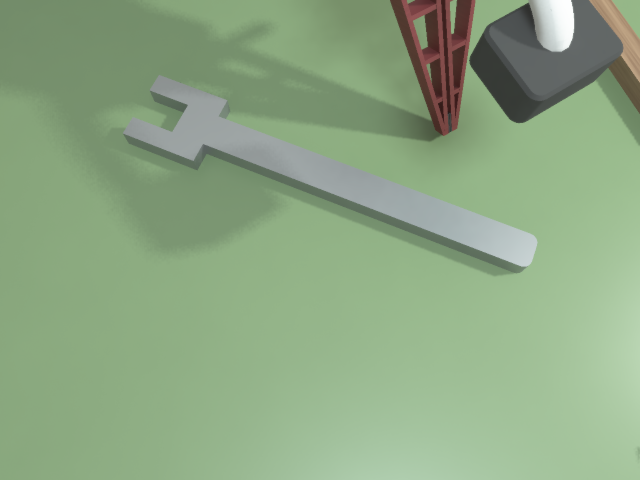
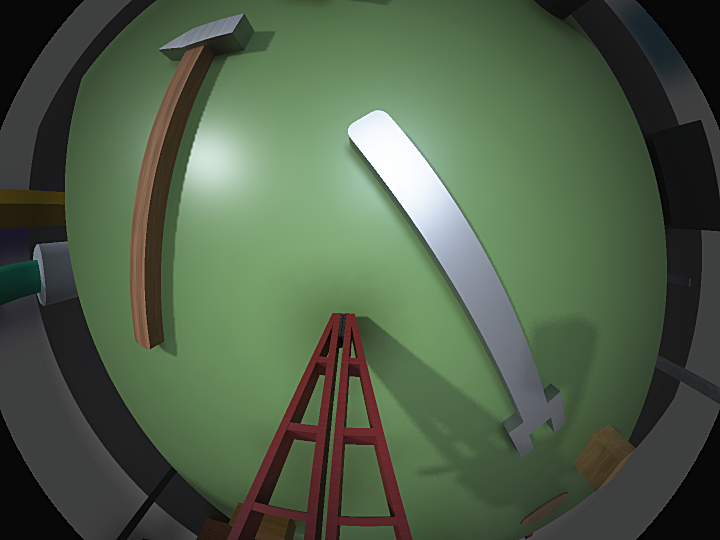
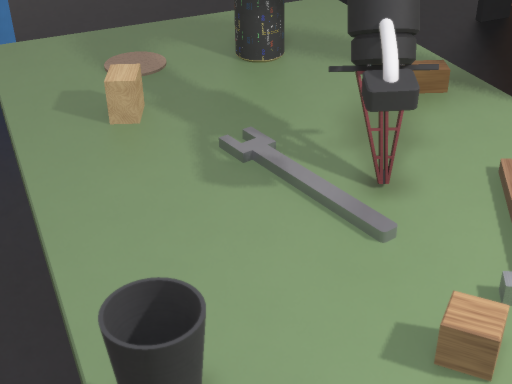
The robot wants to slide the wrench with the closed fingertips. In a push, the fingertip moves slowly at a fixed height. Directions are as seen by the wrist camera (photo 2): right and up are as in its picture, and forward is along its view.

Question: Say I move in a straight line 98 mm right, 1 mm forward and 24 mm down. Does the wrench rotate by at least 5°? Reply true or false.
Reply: false

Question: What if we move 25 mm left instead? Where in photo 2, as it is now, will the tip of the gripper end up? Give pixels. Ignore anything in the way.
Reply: [294, 318]
